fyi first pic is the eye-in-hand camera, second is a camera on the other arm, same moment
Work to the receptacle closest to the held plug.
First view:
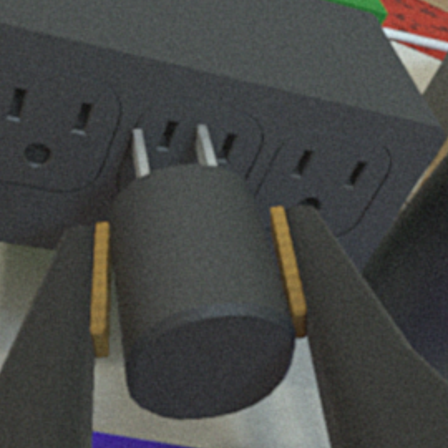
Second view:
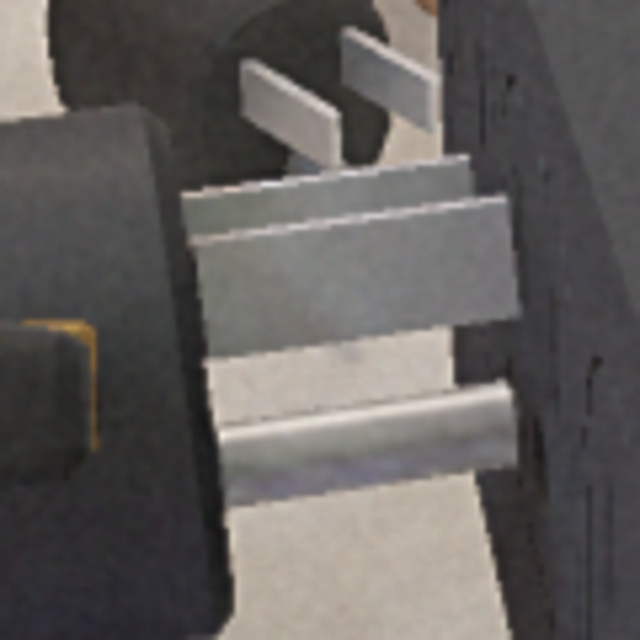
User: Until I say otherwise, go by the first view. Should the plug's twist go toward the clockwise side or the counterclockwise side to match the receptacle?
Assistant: clockwise

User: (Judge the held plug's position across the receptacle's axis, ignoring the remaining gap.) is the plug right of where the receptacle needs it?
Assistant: no

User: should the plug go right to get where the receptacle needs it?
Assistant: yes

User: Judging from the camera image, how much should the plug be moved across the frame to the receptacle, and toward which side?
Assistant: 4.2 mm toward the right

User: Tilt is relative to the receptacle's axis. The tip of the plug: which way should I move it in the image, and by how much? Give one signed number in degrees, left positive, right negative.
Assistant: -2.7°

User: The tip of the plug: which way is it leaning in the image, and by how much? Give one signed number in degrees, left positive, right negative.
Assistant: 2.7°

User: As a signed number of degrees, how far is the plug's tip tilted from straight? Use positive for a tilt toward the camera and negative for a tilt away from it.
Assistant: +2.8°

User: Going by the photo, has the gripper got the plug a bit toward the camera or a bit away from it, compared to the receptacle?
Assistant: A bit toward the camera, 2.6 mm.

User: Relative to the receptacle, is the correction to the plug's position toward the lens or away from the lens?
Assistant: Away from the lens

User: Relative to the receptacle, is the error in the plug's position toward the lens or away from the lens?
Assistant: Toward the lens
